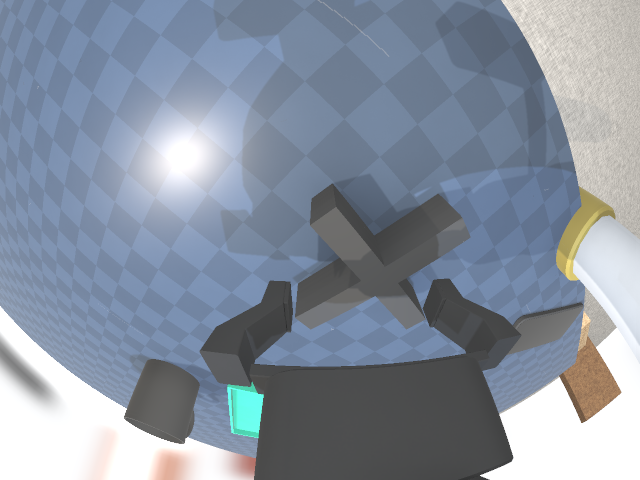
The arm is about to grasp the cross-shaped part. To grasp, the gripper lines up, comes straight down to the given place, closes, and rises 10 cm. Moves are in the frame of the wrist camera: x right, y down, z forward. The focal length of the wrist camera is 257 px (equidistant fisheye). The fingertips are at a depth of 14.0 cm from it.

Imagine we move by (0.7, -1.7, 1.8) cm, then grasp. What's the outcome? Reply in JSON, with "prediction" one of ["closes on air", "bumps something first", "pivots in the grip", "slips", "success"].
{"prediction": "success"}

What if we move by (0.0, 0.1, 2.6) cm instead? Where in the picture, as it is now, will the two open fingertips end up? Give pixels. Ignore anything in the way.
(296, 290) and (412, 288)

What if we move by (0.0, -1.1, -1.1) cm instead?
(289, 281) and (436, 279)

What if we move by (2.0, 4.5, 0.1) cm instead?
(327, 368) and (447, 358)
